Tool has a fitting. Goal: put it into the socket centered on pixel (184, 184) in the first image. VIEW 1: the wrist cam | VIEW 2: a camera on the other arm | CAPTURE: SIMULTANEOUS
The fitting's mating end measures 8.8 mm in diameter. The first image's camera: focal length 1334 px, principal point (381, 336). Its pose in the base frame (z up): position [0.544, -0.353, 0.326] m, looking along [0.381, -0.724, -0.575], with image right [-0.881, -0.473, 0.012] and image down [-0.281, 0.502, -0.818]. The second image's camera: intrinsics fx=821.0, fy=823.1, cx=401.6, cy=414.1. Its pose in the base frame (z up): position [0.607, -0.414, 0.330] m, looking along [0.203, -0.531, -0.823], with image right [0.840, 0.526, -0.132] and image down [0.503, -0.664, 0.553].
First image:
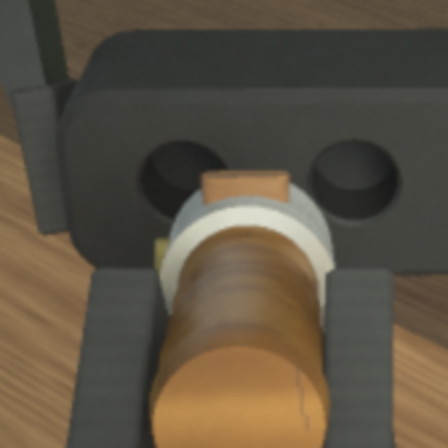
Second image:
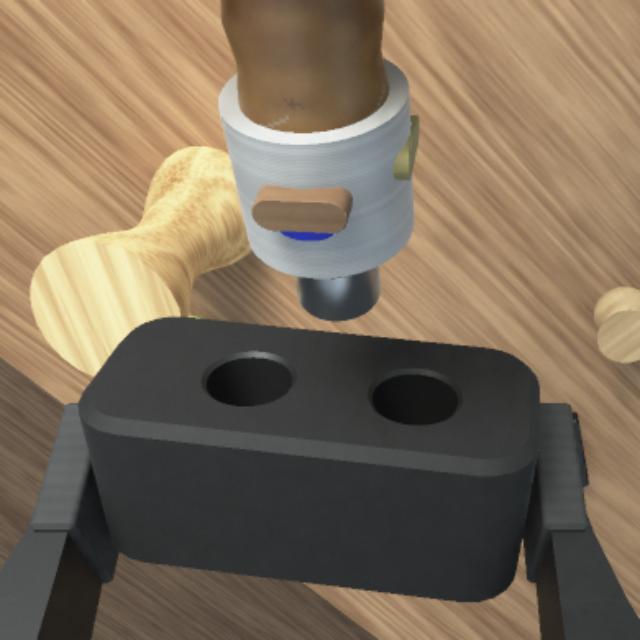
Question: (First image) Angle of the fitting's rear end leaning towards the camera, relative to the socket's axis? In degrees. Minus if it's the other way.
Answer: +12
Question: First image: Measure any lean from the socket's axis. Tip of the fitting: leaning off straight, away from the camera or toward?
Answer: Away
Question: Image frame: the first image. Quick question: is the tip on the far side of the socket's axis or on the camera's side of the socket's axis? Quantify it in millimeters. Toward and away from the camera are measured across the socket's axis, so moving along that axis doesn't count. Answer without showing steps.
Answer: 2.5 mm to the camera's side
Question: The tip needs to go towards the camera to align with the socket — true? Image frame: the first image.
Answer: no
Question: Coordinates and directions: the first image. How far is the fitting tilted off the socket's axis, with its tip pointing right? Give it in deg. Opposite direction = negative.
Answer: 0
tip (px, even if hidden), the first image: (252, 229)
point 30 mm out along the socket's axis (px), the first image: (151, 317)
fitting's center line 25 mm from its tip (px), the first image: (247, 302)
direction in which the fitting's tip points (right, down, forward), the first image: [-0.07, -0.33, 0.94]
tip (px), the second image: (340, 294)
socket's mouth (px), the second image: (415, 395)
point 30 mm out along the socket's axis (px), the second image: (431, 134)
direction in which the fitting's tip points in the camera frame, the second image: [0.04, 0.65, 0.76]
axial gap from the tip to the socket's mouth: 12.6 mm
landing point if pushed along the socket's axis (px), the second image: (340, 390)
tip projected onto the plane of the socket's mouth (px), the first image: (259, 179)
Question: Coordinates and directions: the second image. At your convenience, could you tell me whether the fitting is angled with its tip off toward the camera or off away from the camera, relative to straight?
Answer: Away
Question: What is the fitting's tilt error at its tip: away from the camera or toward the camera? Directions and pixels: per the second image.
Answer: The tip is off by 11° away from the camera.
